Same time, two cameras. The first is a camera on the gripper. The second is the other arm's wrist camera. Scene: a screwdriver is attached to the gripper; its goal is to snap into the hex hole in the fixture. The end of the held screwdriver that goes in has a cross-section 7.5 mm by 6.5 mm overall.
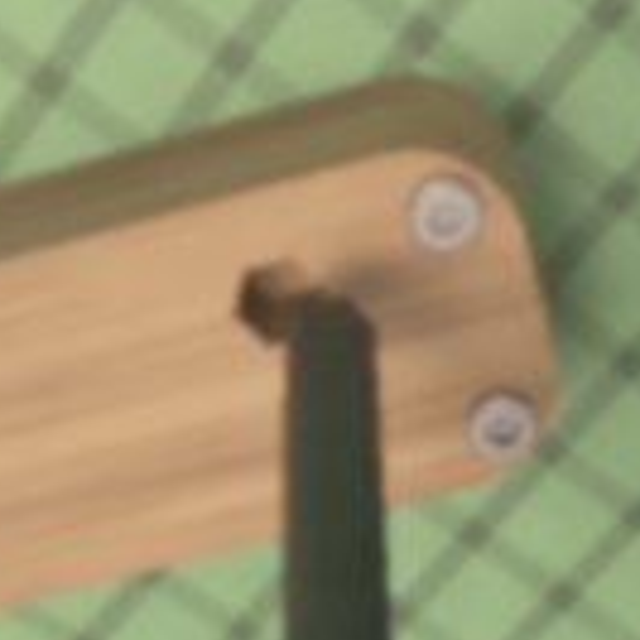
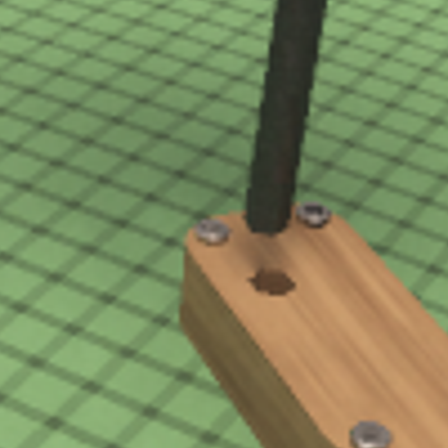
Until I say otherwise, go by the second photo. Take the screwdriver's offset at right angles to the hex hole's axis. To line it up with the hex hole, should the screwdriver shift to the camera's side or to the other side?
the camera's side
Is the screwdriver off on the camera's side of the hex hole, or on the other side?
the other side
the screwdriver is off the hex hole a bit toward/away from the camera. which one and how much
away, 4 mm
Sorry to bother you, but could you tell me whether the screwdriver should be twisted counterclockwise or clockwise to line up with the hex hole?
Counterclockwise
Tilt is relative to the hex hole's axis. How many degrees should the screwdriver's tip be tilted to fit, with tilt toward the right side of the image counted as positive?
2°
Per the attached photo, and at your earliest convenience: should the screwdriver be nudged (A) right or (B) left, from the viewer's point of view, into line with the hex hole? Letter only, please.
A
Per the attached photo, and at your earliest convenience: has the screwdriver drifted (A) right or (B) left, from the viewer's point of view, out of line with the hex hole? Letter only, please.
B
